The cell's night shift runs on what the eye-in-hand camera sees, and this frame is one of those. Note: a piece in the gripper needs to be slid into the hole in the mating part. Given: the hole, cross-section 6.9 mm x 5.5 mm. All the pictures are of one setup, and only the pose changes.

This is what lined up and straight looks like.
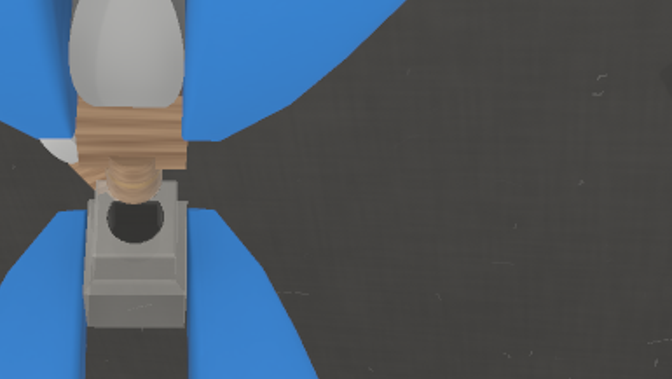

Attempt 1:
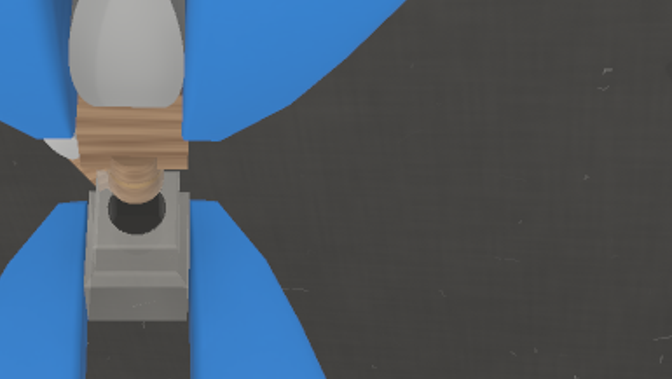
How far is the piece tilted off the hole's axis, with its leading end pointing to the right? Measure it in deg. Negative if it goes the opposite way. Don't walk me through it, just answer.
0
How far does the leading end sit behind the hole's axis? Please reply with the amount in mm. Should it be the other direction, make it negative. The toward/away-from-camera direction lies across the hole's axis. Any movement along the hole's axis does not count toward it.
0
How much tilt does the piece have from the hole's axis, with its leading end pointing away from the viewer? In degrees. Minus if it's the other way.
0
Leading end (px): [136, 179]
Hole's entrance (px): [136, 207]
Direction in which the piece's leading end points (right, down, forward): [-0.05, 0.56, 0.83]

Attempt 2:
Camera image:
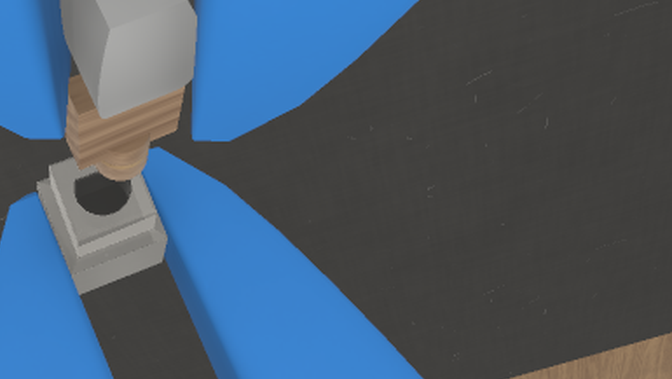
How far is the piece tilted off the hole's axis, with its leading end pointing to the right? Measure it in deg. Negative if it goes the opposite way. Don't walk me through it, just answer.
0
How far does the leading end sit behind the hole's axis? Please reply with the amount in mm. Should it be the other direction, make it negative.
1
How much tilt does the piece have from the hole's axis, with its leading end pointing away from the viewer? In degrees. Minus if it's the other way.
0
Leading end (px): [120, 155]
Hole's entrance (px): [102, 187]
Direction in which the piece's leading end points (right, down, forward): [-0.11, 0.45, 0.89]

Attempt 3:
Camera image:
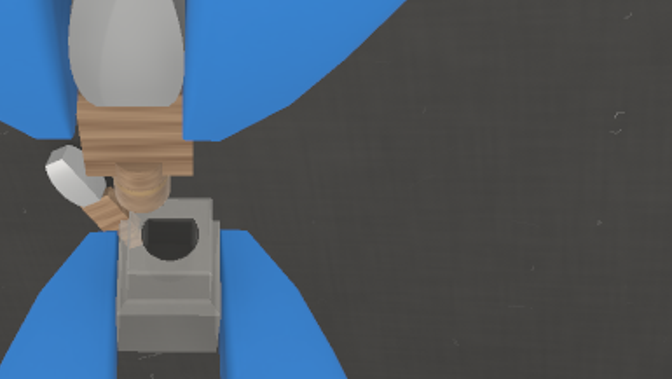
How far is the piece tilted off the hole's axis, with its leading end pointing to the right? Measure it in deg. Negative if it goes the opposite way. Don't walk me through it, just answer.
2
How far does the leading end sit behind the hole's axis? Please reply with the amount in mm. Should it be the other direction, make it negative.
1
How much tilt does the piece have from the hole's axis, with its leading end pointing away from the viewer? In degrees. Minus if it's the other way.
0
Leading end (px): [142, 189]
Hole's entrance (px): [170, 234]
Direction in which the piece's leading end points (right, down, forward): [-0.02, 0.61, 0.80]

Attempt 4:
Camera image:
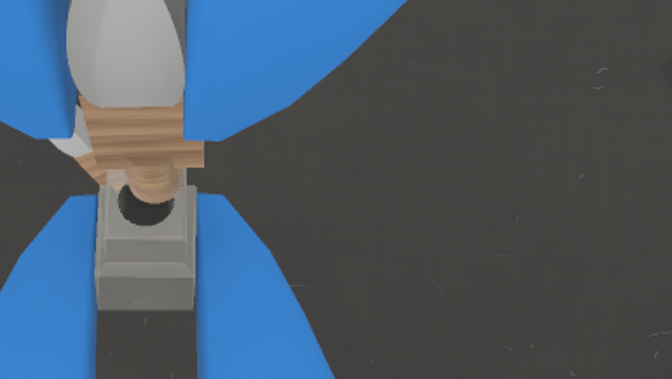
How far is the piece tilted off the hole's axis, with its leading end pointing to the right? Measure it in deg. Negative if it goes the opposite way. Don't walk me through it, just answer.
5
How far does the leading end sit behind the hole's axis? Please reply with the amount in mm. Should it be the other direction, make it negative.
-3
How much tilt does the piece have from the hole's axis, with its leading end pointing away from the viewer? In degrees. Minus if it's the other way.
0
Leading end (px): [156, 179]
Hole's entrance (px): [146, 200]
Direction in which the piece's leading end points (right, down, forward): [0.02, 0.56, 0.83]

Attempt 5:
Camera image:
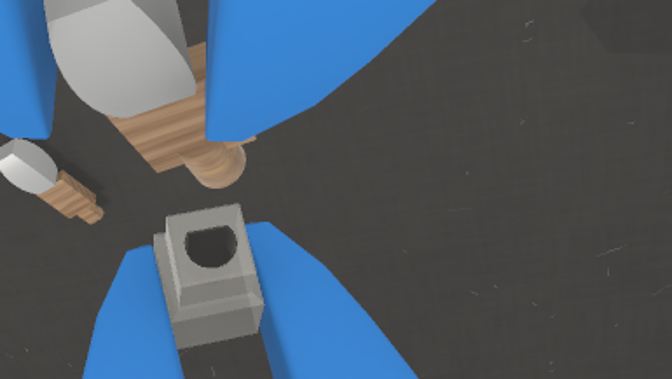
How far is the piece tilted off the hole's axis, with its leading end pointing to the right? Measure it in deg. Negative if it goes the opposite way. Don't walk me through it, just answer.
19
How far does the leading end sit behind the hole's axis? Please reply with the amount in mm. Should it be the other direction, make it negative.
0
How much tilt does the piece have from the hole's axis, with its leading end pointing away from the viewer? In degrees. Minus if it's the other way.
6
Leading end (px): [219, 163]
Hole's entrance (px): [210, 243]
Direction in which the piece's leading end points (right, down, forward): [0.28, 0.48, 0.83]
